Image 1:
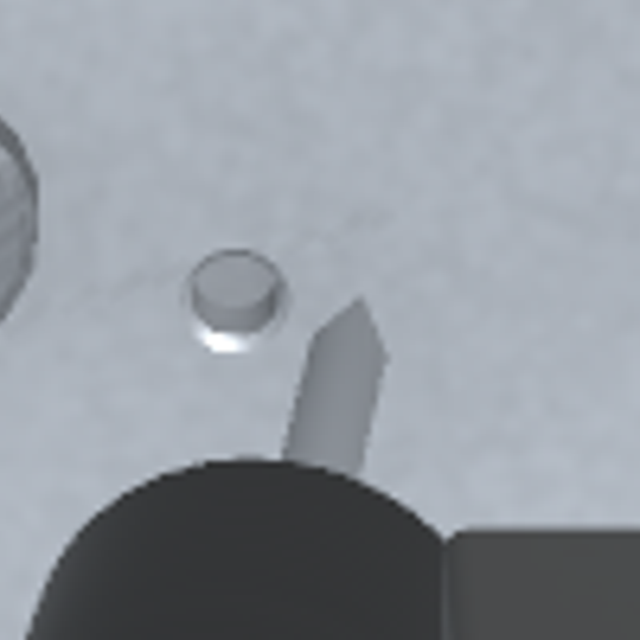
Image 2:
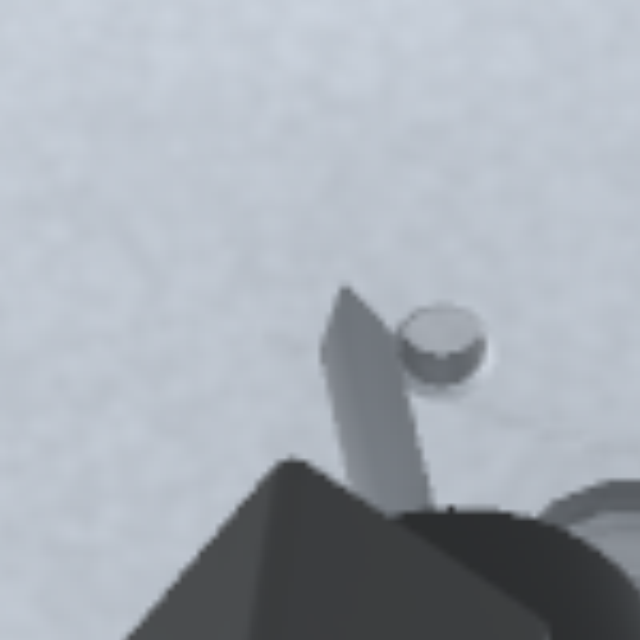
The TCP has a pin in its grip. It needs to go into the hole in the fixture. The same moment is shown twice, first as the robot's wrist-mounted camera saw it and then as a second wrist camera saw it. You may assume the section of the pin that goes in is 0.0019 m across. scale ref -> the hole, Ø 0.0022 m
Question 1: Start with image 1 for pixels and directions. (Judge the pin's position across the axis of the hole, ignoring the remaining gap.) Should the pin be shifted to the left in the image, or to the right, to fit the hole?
It should be shifted to the left.
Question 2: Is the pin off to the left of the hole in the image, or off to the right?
It's off to the right.
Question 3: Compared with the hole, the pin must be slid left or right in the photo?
Left
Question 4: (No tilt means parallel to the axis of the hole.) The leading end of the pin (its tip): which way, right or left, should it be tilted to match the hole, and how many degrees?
Left, 8°
